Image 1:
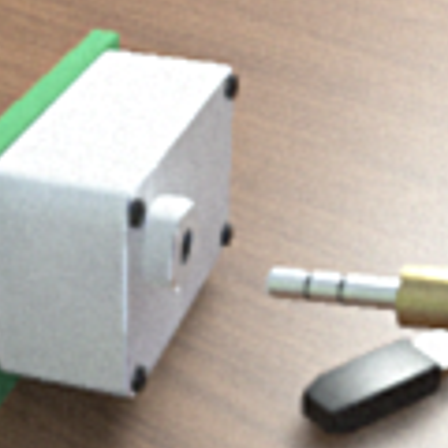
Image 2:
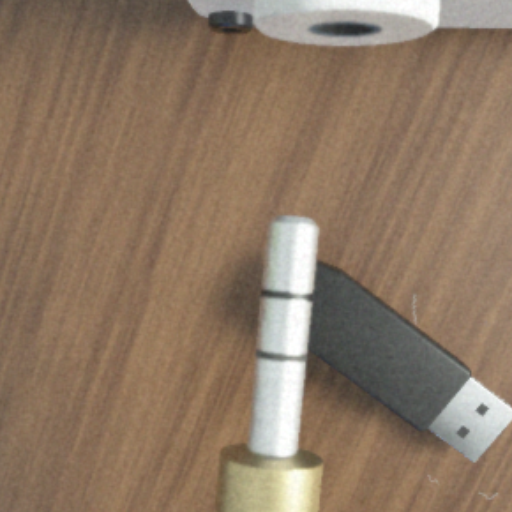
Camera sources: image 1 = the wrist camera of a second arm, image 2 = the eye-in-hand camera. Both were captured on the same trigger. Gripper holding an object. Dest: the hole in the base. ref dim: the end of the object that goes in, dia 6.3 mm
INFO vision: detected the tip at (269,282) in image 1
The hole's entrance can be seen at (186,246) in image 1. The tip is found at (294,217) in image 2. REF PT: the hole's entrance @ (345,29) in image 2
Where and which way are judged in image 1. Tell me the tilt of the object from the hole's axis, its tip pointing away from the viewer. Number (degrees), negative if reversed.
7.9

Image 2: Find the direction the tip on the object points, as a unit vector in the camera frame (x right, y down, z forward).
[0.09, -0.99, -0.10]

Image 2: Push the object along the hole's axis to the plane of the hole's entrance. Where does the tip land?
(297,32)

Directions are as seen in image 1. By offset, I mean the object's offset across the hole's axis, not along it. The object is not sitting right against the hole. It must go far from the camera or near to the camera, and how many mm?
Far from the camera, by 3 mm.

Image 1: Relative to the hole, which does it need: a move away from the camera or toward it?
away

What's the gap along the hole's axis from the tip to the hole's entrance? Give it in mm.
21 mm

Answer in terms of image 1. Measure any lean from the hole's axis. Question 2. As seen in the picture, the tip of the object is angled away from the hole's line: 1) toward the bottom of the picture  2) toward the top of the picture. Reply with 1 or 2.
1

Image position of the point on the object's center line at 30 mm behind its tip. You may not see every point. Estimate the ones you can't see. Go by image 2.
(271,455)

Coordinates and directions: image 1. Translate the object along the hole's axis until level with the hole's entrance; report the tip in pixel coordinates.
(178,266)

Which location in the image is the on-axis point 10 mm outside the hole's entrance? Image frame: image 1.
(228,253)

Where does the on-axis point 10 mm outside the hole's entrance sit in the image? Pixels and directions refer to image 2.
(342,121)

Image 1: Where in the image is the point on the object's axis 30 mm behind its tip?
(403,296)

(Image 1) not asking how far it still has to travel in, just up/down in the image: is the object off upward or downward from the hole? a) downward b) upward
a

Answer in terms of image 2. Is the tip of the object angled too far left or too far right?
Too far right

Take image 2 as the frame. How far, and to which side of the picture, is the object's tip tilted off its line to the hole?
4.2° to the right

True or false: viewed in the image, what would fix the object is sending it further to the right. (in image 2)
True
